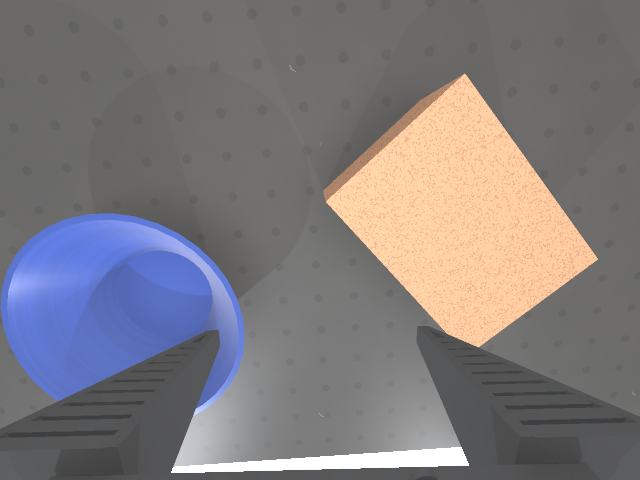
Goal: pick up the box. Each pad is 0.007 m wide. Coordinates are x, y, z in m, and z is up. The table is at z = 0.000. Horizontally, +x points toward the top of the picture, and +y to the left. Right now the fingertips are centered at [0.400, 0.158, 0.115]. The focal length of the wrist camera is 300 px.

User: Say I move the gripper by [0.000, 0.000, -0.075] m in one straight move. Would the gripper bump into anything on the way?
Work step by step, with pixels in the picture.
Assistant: Path of the gripper's tip: [318, 336] to [317, 266]
Height above the table: 0.115 m to 0.039 m
After 0.055 m, a finger hits the box at [391, 272].
Answer: Yes
